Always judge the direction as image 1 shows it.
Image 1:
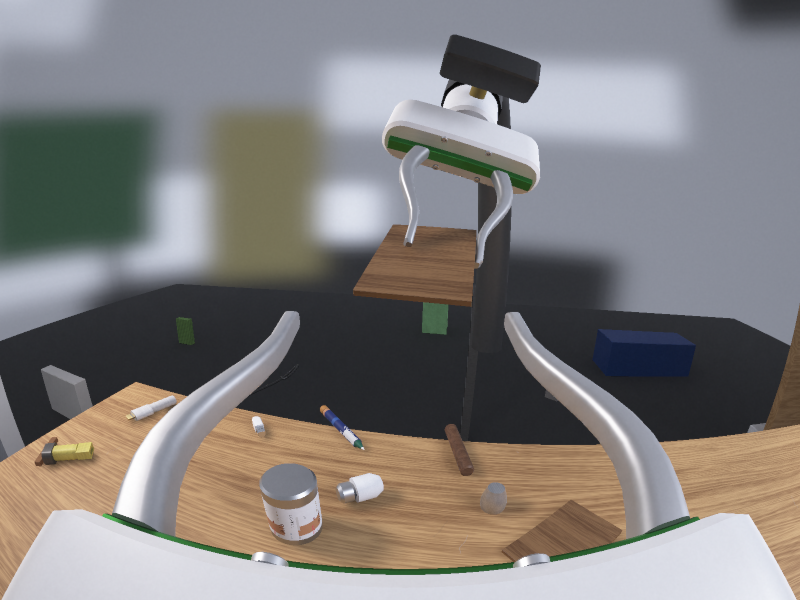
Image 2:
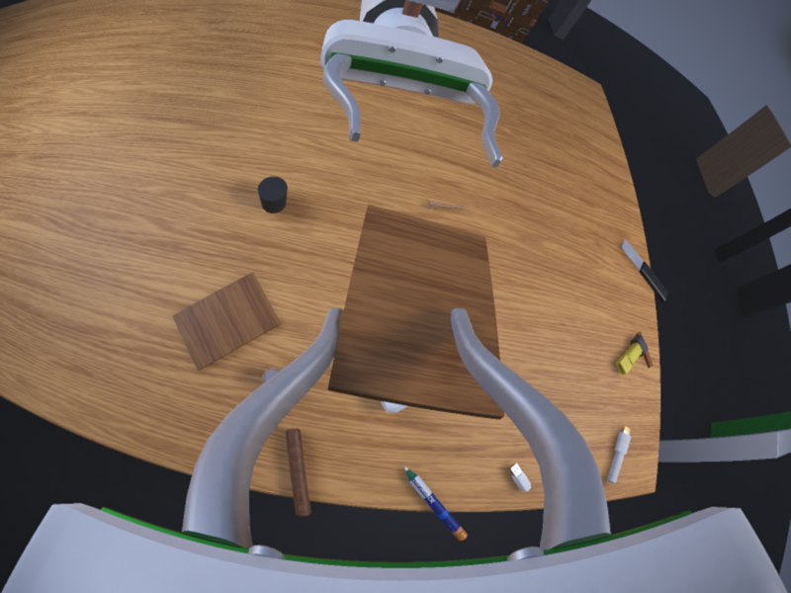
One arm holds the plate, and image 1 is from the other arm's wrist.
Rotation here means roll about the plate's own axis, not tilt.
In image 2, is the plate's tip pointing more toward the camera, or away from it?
away
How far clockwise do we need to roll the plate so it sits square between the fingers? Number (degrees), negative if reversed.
+15.5
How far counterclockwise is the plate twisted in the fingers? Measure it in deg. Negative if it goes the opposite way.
+15.5
